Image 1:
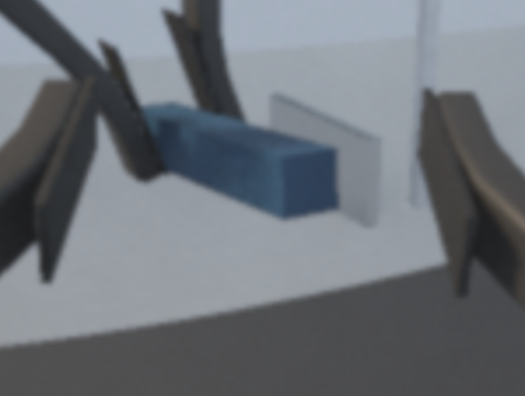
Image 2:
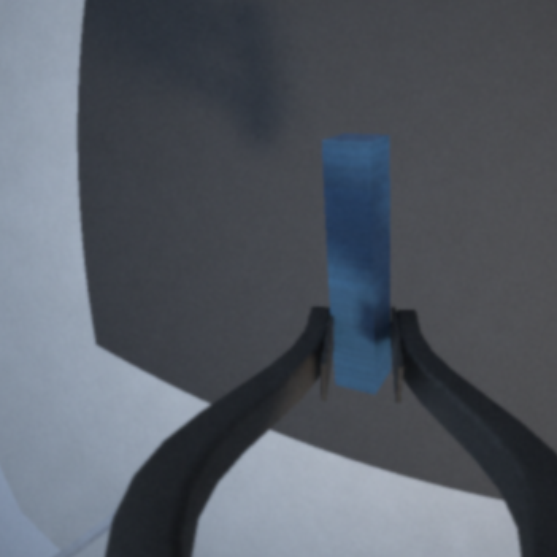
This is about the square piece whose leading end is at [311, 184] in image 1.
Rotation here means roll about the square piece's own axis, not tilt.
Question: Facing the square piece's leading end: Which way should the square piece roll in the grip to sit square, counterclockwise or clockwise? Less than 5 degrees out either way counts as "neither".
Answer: counterclockwise

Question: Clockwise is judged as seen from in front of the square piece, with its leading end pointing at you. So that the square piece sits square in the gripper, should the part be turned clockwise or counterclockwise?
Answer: counterclockwise

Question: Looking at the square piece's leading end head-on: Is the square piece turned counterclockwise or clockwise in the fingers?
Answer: clockwise
